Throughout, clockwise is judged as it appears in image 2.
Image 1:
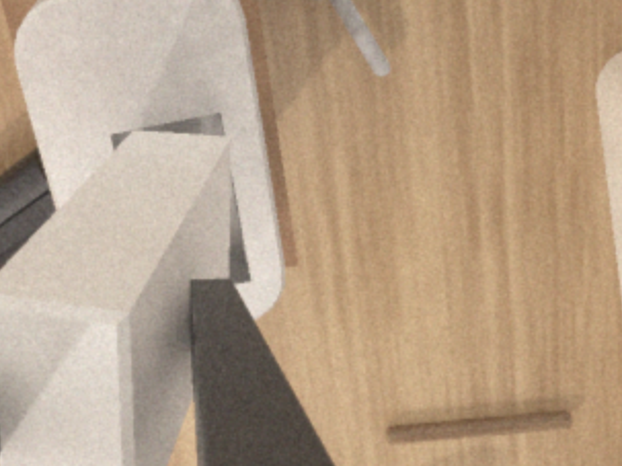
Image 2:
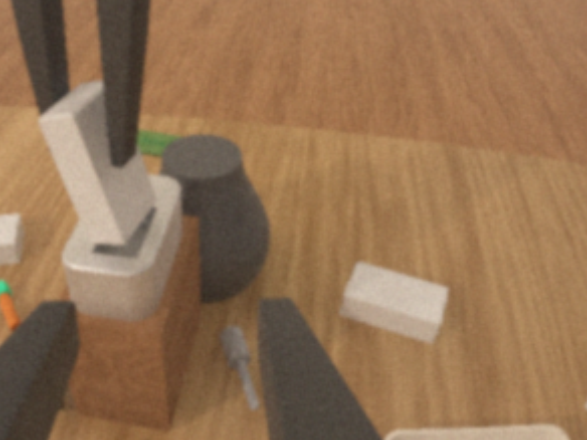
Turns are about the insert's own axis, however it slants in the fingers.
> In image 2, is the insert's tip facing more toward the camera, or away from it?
Away
